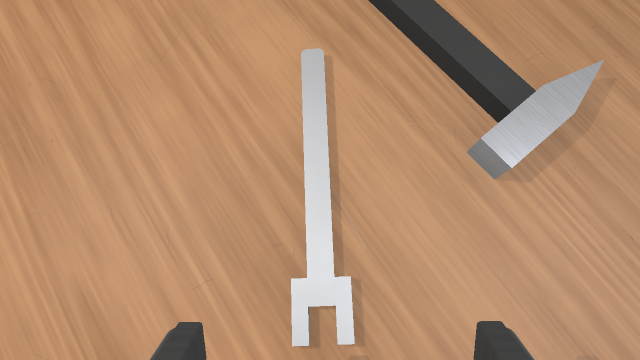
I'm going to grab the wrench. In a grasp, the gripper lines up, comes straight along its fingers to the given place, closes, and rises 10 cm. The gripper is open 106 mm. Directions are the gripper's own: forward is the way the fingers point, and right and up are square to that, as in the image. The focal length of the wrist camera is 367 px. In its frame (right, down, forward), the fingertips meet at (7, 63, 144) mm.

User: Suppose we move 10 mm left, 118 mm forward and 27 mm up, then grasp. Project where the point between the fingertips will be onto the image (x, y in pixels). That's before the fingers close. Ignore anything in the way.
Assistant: (319, 190)

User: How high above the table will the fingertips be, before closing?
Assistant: 11 mm

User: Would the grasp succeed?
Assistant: Yes

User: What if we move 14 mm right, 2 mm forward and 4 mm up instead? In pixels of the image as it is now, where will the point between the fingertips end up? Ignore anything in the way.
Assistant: (373, 328)

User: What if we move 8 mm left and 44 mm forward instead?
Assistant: (321, 282)

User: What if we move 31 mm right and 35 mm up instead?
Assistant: (421, 259)

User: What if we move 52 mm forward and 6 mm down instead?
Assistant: (335, 284)
